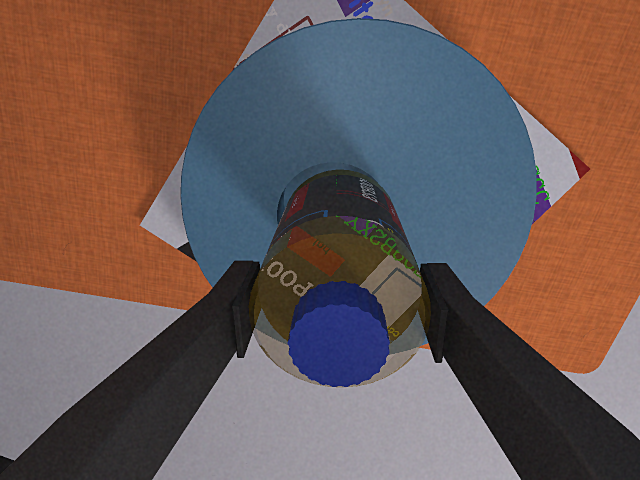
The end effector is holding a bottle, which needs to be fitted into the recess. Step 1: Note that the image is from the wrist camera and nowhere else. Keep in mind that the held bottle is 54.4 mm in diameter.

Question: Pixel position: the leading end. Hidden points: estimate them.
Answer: (339, 223)
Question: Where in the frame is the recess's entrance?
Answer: (333, 218)
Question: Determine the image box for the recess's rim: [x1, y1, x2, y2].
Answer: [277, 162, 390, 268]
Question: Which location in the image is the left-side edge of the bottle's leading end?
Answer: (288, 222)
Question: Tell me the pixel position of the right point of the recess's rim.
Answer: (389, 220)
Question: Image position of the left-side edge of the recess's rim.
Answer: (276, 216)
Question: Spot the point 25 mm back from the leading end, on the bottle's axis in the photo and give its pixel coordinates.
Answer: (339, 244)
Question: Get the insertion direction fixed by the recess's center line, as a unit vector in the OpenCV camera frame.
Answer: [0.04, -0.38, 0.92]
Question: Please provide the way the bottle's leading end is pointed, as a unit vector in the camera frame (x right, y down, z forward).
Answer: [0.04, -0.38, 0.92]
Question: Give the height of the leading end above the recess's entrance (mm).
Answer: 7
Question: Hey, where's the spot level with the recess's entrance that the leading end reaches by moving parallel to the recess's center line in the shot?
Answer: (339, 218)
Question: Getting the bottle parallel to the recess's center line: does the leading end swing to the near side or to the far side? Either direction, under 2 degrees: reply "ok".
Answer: ok
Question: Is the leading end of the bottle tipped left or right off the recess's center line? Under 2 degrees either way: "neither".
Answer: neither
